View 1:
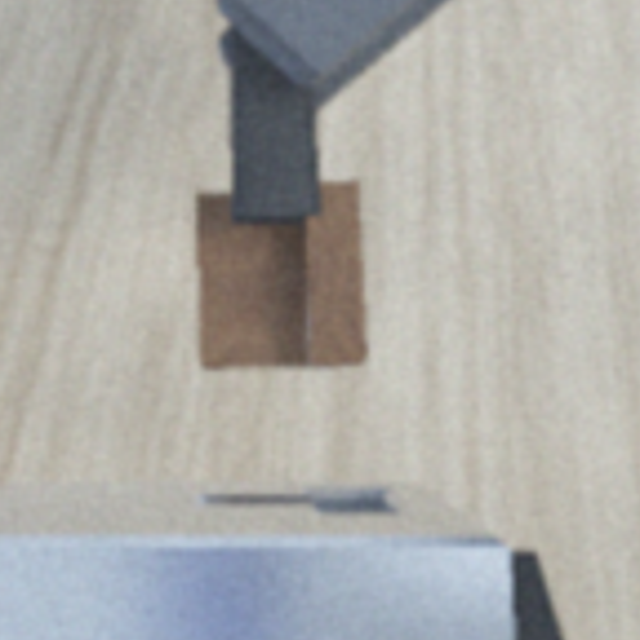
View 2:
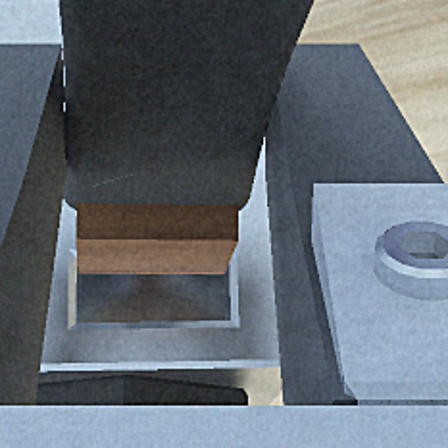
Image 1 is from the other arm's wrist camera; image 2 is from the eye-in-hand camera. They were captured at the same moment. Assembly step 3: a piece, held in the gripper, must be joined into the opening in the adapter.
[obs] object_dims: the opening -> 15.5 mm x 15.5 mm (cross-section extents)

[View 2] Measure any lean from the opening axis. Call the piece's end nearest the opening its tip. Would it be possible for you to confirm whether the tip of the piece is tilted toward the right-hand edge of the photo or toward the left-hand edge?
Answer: It is tilted toward the left-hand edge.

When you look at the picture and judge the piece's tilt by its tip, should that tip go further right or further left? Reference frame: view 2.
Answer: The tip should go further right.

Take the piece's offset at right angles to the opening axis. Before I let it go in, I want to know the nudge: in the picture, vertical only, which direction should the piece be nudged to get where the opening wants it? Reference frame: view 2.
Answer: Down

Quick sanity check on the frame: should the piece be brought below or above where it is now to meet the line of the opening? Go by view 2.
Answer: Below
